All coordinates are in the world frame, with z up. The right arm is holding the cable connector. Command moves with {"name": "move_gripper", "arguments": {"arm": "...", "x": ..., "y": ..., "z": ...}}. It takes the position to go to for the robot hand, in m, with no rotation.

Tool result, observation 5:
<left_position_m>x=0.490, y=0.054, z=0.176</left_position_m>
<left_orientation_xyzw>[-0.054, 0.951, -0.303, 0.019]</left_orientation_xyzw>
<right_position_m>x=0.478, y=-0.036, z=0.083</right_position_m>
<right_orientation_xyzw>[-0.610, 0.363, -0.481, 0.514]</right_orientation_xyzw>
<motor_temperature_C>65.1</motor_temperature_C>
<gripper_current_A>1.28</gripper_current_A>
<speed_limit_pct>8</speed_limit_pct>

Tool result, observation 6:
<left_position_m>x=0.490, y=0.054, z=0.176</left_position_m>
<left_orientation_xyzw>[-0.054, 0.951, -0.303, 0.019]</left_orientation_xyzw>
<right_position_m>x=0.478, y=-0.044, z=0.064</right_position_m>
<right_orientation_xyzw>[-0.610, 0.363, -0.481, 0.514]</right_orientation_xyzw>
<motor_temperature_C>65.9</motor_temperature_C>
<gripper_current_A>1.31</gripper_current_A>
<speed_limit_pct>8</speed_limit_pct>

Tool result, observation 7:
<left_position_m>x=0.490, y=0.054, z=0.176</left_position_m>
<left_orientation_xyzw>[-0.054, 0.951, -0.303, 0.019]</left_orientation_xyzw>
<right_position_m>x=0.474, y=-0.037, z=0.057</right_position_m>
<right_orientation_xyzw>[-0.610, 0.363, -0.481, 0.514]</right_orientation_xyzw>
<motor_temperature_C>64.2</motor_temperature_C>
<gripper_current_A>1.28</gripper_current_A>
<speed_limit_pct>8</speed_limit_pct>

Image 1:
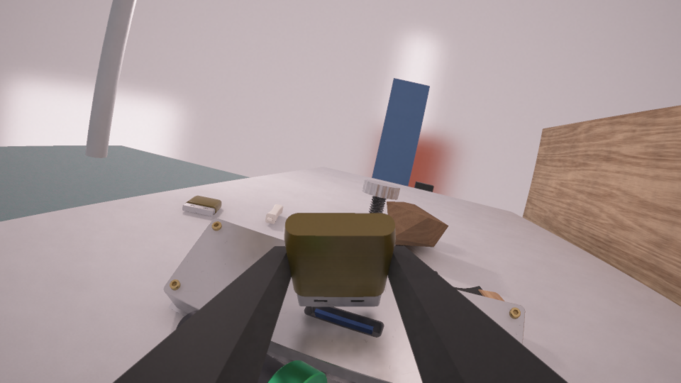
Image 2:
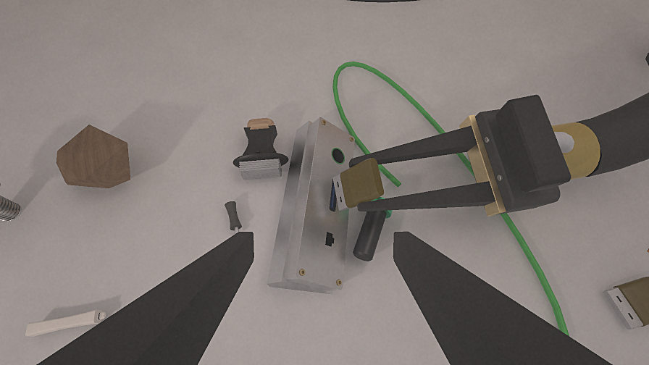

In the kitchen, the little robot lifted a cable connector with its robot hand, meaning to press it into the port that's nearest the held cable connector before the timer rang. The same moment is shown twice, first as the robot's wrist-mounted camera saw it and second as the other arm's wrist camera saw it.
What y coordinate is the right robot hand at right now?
-0.037

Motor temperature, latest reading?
64.2 C
